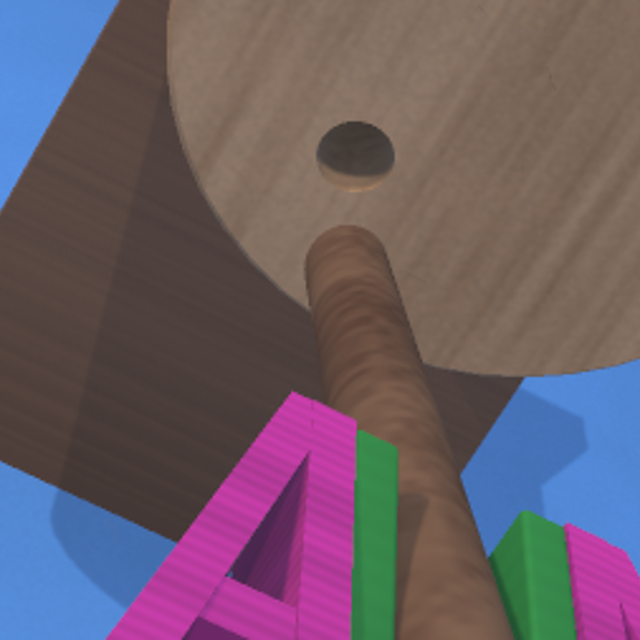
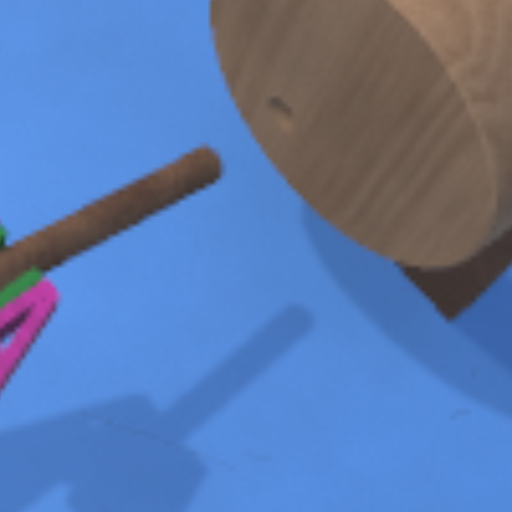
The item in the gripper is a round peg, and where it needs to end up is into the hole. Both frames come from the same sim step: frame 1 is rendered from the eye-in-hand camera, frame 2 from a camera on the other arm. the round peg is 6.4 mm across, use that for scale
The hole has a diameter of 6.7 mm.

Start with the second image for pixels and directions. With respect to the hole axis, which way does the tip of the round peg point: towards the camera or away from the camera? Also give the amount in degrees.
16 degrees away

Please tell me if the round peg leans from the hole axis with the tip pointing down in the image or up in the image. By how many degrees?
6 degrees down

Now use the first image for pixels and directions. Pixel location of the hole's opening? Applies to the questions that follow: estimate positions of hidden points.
(355, 156)

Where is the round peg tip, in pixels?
(346, 267)

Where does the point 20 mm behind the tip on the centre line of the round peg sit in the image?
(371, 369)

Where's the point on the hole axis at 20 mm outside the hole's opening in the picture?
(345, 298)

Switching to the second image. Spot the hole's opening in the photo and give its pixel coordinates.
(281, 113)

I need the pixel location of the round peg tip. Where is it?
(209, 164)

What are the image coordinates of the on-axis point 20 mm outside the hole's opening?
(192, 176)

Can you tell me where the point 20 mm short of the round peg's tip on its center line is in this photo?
(124, 208)

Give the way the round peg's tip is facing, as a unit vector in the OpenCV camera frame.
[0.77, -0.38, 0.51]

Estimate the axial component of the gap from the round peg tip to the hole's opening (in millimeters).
16.3

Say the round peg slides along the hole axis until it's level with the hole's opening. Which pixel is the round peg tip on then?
(280, 113)

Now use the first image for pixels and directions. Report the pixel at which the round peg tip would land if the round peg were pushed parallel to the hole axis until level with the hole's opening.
(354, 155)

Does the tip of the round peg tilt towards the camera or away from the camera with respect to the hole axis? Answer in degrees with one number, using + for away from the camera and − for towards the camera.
+16
